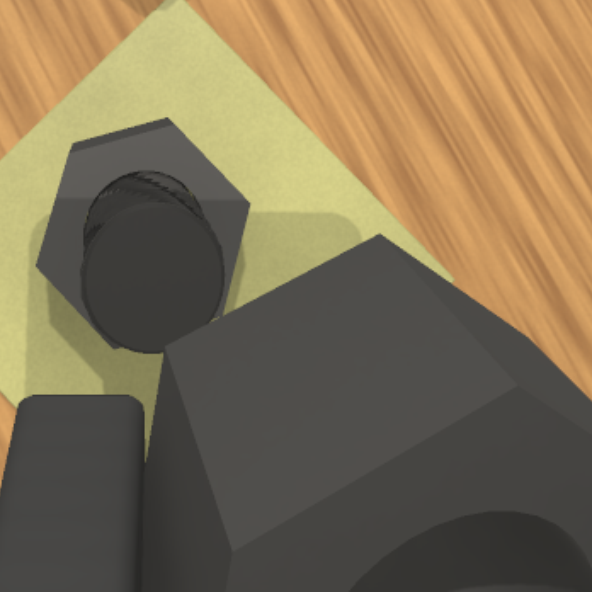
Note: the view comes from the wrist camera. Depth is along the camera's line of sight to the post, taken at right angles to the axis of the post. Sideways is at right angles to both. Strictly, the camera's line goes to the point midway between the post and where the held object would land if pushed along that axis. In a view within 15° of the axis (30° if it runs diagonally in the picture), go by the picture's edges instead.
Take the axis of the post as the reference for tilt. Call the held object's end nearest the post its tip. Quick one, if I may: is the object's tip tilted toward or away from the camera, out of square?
Toward
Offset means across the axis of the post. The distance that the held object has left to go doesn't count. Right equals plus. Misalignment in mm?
10.6 mm
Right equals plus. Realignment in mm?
-10.6 mm
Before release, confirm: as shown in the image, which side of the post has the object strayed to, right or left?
Right
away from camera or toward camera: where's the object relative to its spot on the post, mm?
away from camera, 6.7 mm
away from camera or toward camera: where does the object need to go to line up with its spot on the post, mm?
toward camera, 6.7 mm
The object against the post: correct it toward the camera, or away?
toward the camera
